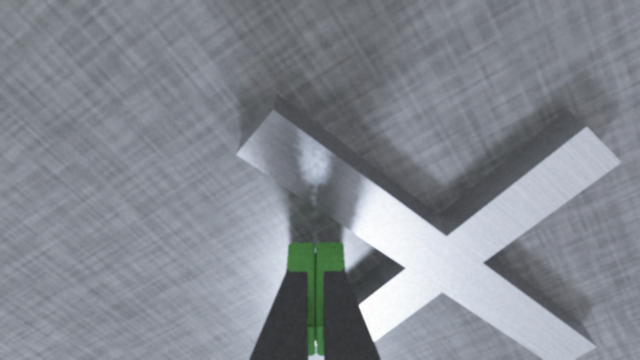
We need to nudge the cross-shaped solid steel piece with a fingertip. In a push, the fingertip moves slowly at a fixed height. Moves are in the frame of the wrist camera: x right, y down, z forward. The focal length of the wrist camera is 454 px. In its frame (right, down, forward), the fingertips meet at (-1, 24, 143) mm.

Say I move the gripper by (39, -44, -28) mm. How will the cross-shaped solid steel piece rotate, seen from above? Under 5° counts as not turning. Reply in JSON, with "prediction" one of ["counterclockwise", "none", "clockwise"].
{"prediction": "clockwise"}
